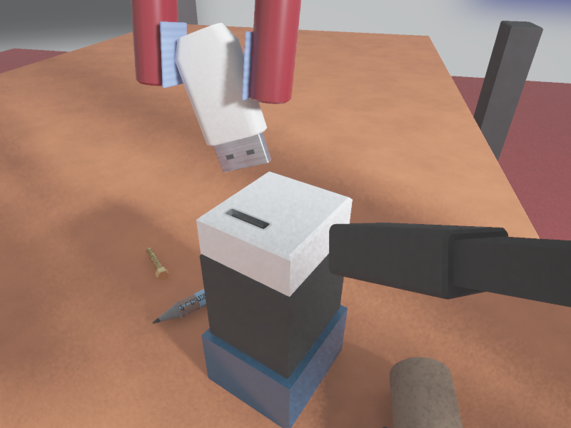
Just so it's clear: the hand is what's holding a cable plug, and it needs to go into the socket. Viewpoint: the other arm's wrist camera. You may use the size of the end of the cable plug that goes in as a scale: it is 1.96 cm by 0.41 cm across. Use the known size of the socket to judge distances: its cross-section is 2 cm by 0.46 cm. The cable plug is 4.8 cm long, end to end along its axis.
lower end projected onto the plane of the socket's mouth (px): (249, 217)
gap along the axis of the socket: 23.5 mm
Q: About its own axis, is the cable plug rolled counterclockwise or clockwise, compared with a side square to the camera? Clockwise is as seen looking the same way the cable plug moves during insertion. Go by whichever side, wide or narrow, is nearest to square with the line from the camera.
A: clockwise
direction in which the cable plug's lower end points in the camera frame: [0.29, 0.89, 0.36]
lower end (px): (246, 166)
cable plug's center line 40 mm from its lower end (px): (208, 56)
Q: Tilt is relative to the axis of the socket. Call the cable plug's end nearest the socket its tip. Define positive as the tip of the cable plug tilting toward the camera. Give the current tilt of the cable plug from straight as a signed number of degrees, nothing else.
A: 14
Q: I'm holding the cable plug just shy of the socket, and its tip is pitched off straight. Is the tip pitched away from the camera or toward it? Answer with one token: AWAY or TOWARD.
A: TOWARD
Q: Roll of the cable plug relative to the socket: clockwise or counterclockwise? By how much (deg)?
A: counterclockwise, 17 deg
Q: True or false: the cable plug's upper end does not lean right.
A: true
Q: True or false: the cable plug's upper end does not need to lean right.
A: false
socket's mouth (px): (247, 218)
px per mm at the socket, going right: 2.5
